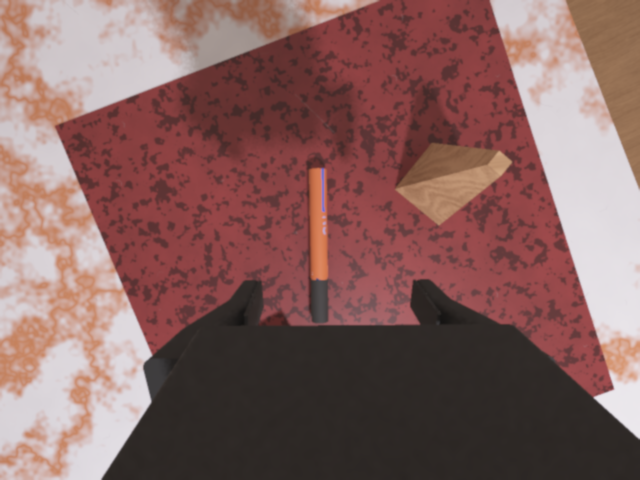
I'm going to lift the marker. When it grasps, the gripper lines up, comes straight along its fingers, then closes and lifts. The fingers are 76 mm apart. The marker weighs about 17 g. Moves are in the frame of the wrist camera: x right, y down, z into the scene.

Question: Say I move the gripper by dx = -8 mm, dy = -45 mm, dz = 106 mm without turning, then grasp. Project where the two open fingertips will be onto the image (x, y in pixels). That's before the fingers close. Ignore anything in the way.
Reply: (277, 220) and (363, 220)

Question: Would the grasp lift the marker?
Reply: No
